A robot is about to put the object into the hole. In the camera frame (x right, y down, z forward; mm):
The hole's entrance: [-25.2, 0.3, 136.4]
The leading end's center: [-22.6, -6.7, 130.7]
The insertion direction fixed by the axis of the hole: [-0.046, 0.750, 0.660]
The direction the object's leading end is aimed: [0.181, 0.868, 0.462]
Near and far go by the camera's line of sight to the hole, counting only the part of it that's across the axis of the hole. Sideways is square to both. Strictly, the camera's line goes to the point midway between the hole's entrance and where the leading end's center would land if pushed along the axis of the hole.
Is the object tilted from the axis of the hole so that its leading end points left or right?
Right
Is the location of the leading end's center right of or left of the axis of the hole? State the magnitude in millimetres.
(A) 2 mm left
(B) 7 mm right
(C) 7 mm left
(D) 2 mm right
D
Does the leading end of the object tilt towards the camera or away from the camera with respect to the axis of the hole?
Towards
